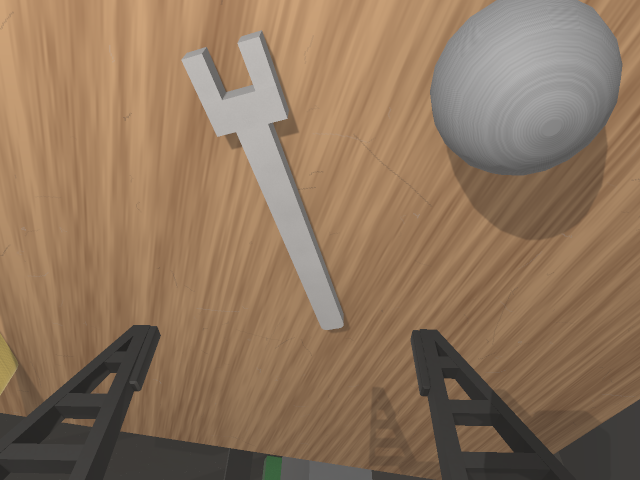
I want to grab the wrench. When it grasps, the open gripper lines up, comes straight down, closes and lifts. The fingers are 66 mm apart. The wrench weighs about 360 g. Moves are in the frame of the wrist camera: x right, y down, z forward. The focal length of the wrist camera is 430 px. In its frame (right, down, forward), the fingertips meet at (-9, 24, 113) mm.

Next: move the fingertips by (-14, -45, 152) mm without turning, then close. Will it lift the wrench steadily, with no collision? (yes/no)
yes
